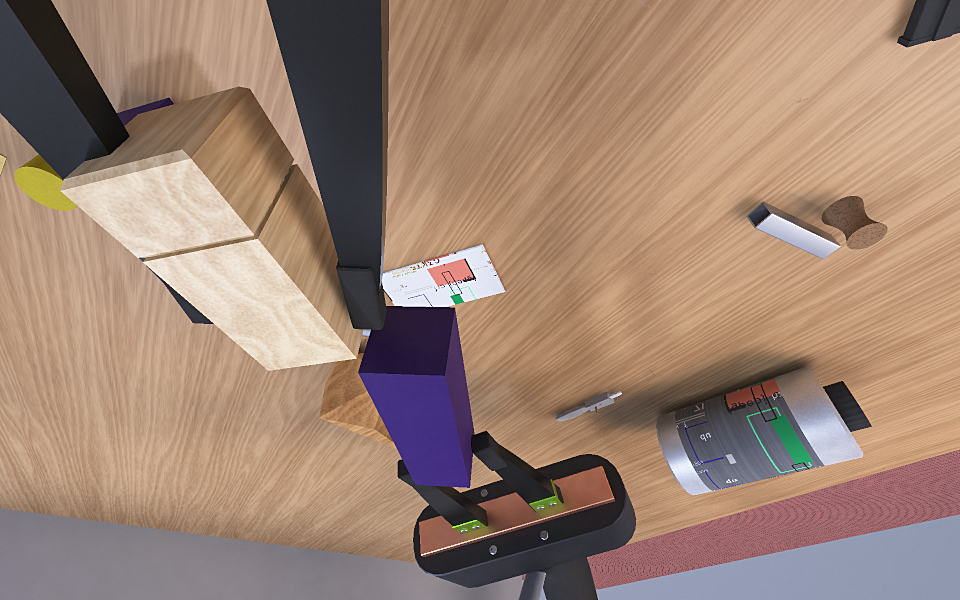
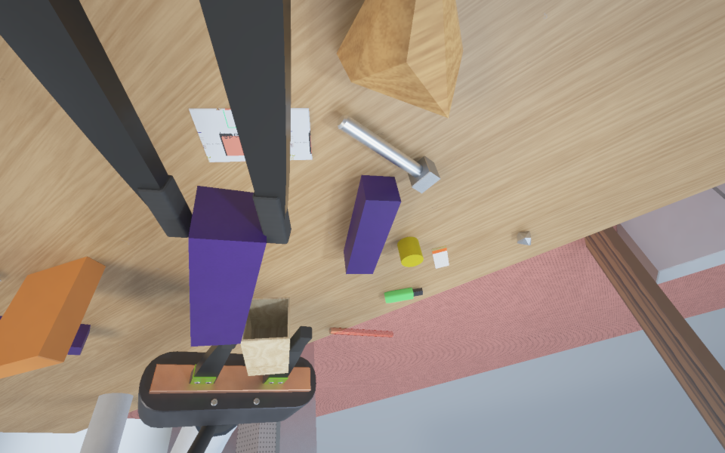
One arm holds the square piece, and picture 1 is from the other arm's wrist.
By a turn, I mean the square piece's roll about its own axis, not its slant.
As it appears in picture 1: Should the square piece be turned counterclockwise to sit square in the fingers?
Yes
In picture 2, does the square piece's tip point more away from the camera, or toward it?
Away
